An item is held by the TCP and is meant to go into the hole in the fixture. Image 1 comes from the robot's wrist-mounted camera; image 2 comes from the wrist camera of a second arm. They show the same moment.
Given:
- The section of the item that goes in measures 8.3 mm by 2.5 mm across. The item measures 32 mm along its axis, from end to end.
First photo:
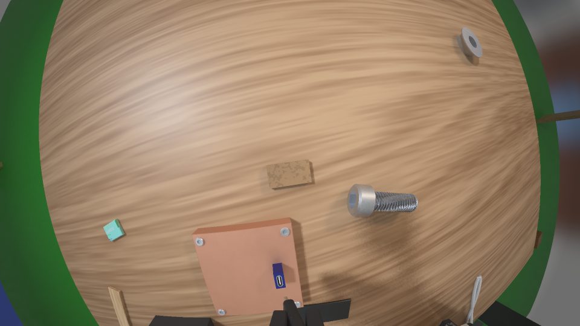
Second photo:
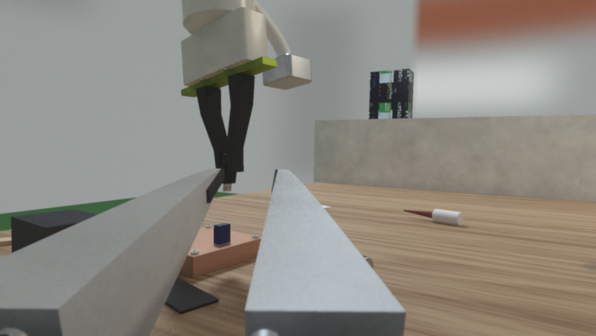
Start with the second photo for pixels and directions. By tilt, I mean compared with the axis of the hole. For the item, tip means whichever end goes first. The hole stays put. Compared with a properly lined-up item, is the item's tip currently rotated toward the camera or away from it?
The tip is rotated 6° away from the camera.

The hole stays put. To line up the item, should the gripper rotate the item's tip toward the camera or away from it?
Rotate the tip 6° toward the camera.

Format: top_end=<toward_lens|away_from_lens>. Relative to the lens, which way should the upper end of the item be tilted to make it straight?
top_end=away_from_lens

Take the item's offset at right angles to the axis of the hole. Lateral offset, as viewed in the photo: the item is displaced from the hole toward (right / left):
Right

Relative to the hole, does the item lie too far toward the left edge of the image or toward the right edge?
It lies too far toward the right edge.

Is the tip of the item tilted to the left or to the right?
The tip is tilted to the left.
